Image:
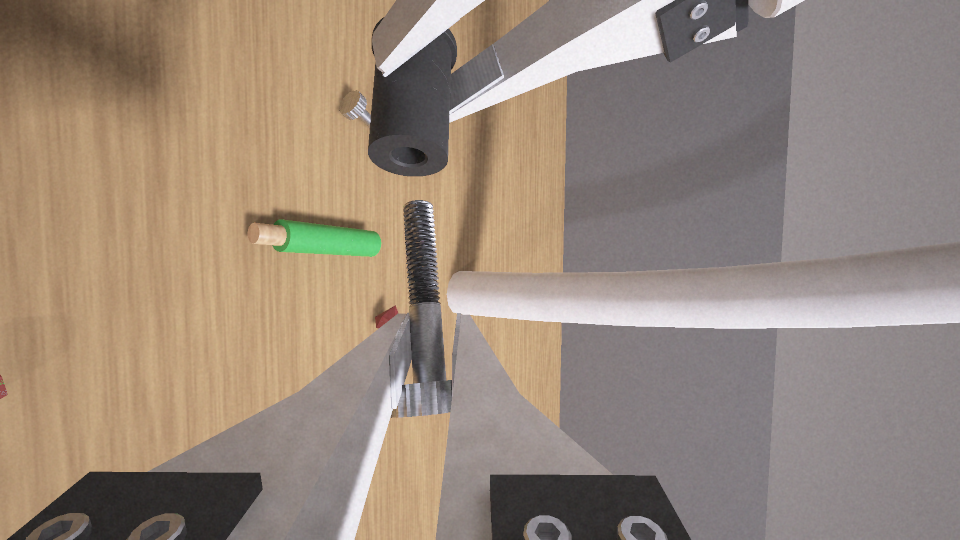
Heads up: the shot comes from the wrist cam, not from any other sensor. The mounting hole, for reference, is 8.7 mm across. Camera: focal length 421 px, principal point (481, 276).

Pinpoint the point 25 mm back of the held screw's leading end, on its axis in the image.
(424, 300)

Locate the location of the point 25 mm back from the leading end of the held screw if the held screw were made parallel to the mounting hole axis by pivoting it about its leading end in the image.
(413, 300)

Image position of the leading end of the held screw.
(418, 206)

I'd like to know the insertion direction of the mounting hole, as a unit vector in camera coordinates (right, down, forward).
[0.01, -0.97, 0.25]

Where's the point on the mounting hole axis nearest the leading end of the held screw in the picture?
(406, 199)

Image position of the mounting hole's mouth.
(408, 157)

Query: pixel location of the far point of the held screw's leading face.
(417, 212)

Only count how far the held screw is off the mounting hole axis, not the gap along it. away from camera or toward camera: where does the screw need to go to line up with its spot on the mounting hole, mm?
toward camera, 3 mm

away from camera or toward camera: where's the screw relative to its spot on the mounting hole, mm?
away from camera, 3 mm

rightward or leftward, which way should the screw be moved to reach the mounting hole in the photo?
leftward

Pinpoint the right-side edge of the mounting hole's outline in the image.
(425, 159)

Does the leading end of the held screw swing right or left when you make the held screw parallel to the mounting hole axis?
right

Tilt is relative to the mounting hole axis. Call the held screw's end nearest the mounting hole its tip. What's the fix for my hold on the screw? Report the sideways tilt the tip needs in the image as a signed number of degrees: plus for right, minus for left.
6°

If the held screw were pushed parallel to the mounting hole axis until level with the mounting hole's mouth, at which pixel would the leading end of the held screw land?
(420, 165)
